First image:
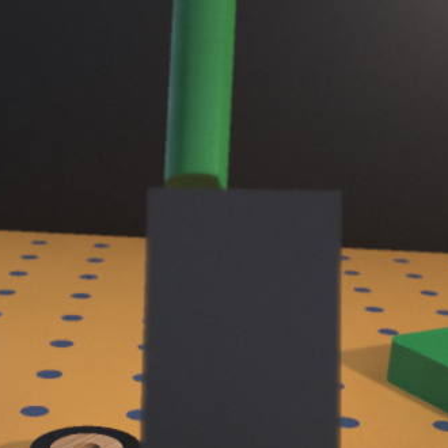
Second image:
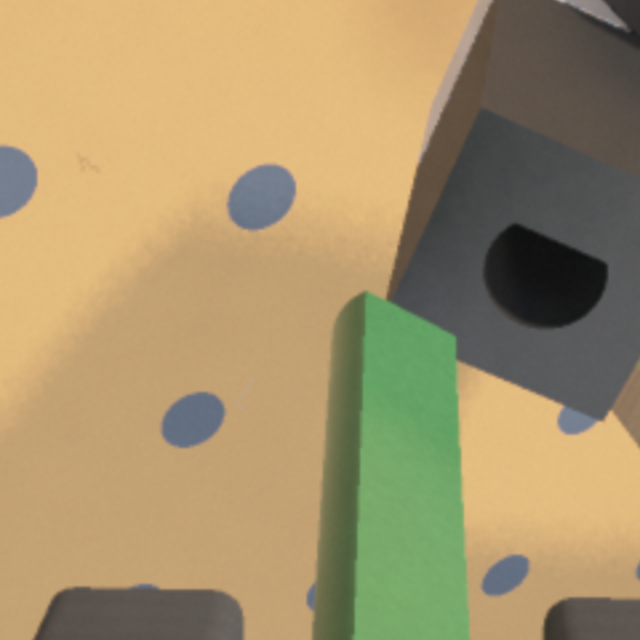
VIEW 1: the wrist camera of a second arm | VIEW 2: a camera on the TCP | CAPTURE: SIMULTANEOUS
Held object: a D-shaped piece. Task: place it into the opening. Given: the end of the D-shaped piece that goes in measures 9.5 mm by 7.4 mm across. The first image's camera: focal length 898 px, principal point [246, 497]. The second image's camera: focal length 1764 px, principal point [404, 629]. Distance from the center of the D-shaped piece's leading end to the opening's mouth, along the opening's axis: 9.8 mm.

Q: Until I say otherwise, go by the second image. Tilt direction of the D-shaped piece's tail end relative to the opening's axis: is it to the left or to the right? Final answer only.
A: right
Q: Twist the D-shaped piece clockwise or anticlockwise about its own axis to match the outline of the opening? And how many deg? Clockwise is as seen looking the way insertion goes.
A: 7° anticlockwise
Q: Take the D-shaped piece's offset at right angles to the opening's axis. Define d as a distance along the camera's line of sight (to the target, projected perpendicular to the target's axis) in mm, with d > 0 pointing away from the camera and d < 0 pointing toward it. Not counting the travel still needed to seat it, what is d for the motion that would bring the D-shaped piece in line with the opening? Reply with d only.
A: -2.7
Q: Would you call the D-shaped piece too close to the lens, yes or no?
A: No
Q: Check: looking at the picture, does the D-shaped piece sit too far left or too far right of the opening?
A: Too far left
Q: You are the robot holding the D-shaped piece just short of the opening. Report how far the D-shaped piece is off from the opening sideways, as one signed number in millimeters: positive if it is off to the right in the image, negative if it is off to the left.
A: -10.9 mm
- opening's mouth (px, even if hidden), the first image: [244, 229]
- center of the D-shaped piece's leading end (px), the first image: [201, 187]
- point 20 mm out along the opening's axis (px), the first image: [246, 69]
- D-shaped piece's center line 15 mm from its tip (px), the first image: [206, 72]
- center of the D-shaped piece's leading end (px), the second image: [393, 341]
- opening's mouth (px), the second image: [545, 273]
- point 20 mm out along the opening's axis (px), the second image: [535, 399]
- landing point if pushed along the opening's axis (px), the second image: [405, 283]
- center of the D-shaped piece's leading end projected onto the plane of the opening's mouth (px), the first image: [199, 259]
